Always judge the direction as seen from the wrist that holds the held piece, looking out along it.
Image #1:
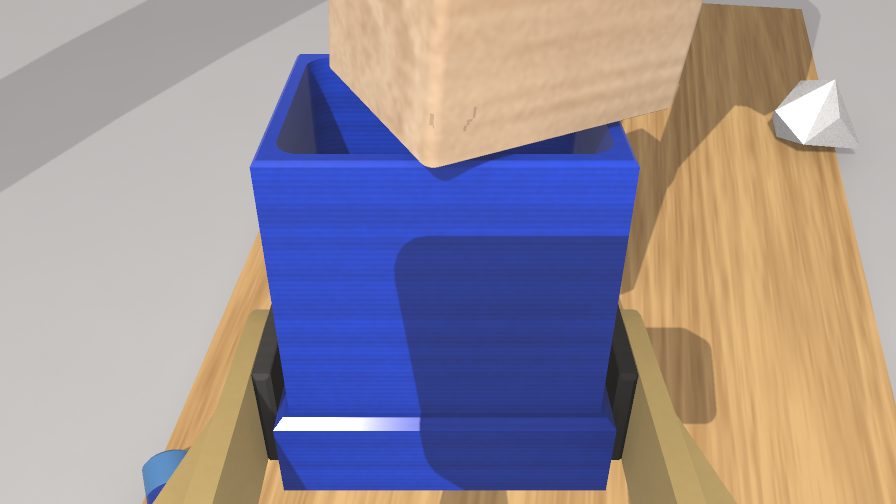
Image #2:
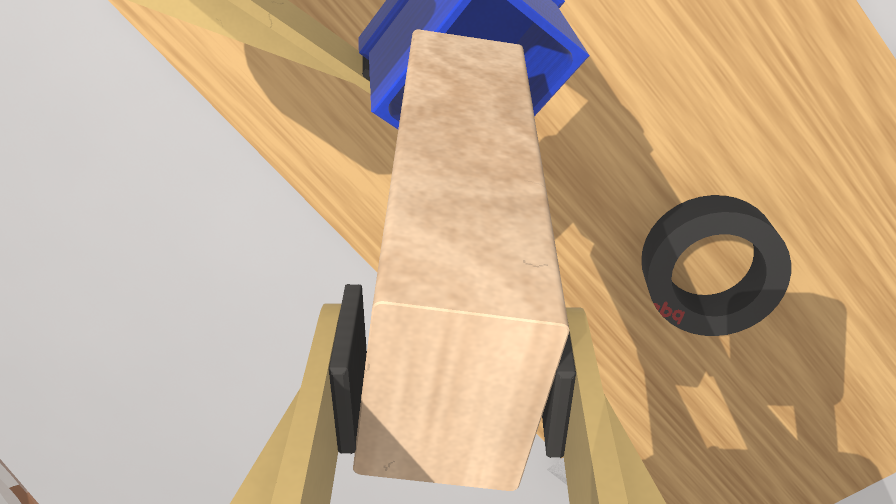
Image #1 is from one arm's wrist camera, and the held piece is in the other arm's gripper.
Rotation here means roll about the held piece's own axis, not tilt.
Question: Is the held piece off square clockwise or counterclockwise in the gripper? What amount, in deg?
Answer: clockwise, 8°

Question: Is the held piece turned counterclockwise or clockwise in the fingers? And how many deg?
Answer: clockwise, 8°
